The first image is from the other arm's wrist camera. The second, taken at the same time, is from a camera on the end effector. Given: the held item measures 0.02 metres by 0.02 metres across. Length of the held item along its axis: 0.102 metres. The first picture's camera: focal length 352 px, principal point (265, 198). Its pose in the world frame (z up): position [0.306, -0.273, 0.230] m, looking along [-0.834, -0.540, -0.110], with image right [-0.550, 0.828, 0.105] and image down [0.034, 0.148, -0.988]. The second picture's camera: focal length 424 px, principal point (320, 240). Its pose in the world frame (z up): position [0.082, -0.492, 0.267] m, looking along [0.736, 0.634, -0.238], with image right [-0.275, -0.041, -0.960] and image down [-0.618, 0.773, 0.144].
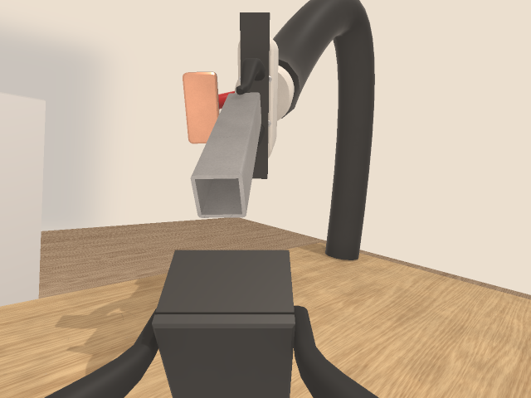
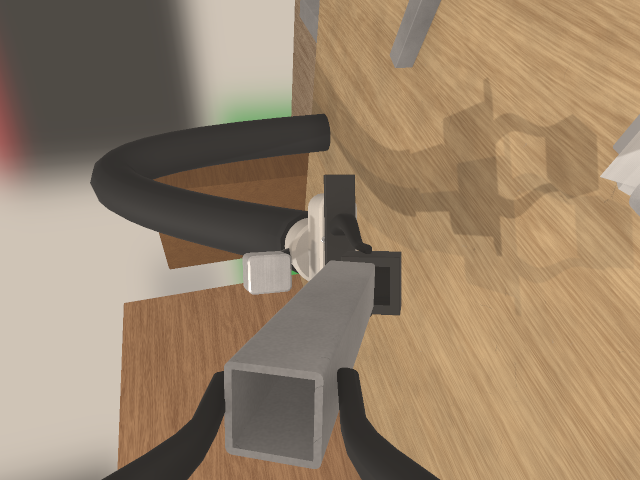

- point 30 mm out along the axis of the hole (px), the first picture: (240, 225)
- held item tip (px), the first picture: (219, 197)
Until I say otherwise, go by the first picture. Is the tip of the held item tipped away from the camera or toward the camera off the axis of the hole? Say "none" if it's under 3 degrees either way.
none
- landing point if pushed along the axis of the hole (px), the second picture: (362, 268)
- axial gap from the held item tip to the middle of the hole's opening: 43 mm
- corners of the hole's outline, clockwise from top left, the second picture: (350, 266), (389, 266), (389, 305), (351, 304)
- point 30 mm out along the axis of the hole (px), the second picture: (363, 298)
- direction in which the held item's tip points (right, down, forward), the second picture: [0.22, -0.15, 0.96]
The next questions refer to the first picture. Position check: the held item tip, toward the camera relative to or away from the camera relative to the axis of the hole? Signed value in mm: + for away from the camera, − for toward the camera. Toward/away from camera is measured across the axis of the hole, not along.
-2
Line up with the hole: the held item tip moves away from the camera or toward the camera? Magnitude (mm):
away, 2 mm
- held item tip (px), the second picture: (350, 284)
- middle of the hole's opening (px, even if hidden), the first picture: (234, 288)
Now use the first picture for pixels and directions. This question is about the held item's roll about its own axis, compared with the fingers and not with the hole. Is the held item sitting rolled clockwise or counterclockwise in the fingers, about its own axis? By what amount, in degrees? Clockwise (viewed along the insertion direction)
clockwise, 3 degrees
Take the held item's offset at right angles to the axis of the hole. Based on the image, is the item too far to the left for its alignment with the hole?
Yes
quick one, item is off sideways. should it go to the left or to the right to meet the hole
to the right
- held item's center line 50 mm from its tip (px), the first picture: (234, 143)
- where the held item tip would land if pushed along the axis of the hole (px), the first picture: (202, 279)
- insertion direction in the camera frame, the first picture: [0.00, 0.55, -0.83]
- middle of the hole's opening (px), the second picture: (370, 285)
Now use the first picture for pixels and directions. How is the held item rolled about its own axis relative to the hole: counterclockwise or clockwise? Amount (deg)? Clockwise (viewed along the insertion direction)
clockwise, 3 degrees
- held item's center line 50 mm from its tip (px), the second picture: (326, 324)
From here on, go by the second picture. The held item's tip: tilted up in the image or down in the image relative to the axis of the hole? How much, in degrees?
up, 3 degrees
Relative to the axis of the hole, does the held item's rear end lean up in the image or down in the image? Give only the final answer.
down
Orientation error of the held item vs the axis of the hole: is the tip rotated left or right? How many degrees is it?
0 degrees
